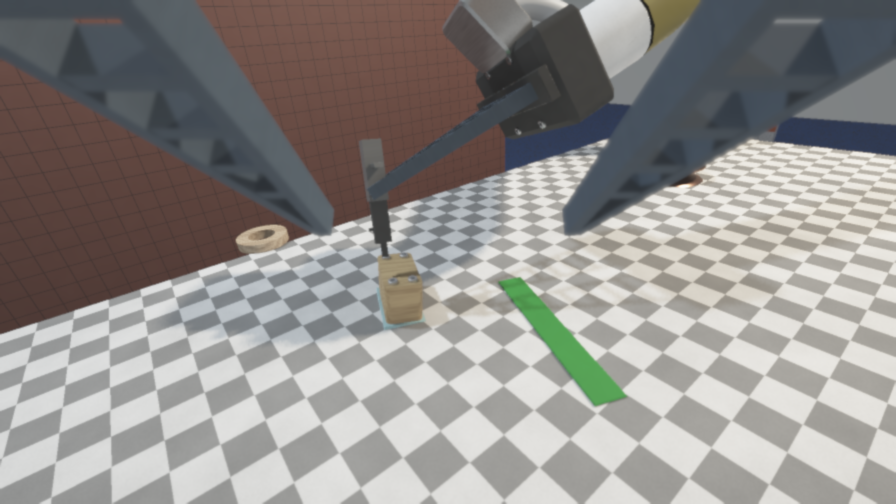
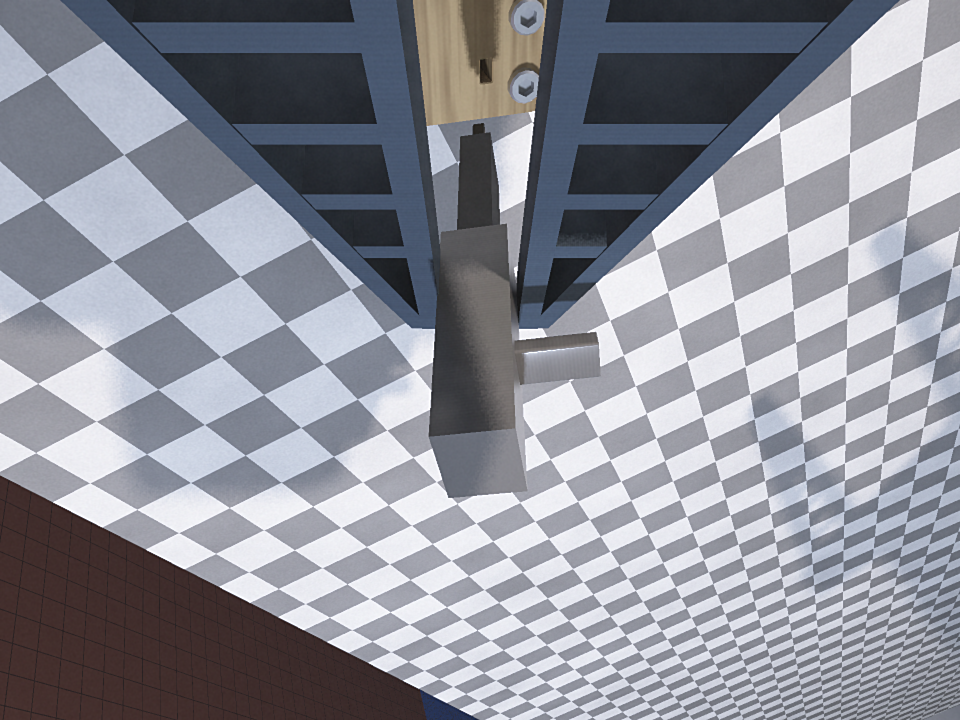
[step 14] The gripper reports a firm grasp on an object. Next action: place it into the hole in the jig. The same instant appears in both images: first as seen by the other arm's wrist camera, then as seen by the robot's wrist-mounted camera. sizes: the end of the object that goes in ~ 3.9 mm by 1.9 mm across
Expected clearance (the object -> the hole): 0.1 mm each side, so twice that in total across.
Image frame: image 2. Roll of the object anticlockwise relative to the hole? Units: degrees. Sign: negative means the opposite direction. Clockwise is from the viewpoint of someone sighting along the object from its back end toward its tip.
+9

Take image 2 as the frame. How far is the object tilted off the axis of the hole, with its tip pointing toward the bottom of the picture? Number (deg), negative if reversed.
-3

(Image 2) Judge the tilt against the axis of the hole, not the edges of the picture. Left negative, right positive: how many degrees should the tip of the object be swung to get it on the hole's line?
-16°

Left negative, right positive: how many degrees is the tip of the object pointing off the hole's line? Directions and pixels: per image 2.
16°

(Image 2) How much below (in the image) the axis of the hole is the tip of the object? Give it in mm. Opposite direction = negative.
+6

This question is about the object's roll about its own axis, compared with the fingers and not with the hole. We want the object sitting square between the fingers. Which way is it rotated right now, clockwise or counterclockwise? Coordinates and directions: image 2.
Right now it's rotated counterclockwise, by 9°.

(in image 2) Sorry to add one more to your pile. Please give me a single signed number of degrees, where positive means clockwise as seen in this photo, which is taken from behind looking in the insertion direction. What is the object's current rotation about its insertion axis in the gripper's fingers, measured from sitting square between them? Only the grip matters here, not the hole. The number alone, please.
-9
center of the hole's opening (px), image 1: x=396, y=276
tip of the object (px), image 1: x=385, y=256
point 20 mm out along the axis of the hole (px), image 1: x=395, y=247
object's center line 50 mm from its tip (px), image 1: x=374, y=173
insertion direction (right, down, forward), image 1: [-0.03, 0.89, 0.45]
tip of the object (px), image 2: x=480, y=133
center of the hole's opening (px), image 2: x=486, y=71
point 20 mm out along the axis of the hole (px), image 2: x=522, y=119
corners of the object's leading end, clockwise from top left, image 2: x=472, y=123, x=484, y=122, x=487, y=143, x=476, y=144
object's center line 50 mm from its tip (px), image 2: x=480, y=339
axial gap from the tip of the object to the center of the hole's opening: 12 mm
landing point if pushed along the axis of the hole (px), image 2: x=461, y=105
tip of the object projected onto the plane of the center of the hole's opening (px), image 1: x=386, y=273
